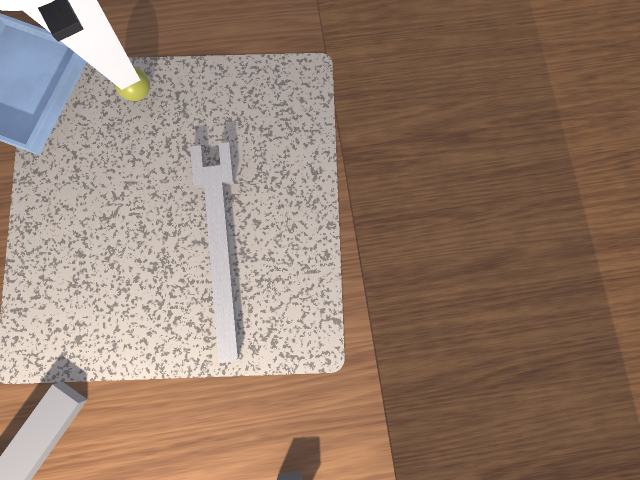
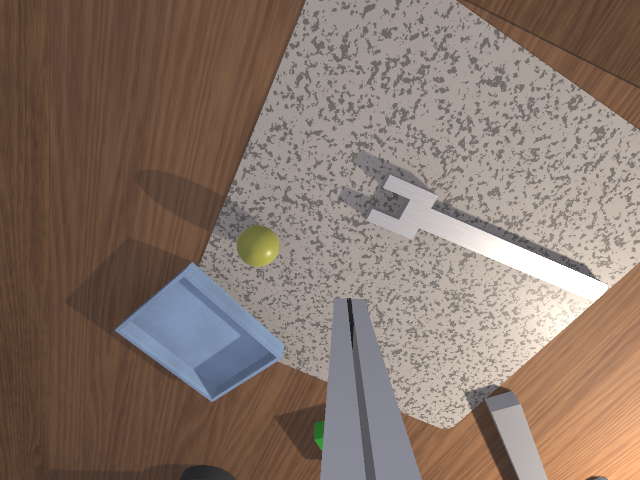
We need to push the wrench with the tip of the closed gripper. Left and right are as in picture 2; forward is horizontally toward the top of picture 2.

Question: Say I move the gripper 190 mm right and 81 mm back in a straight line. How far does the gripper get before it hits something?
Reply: All the way
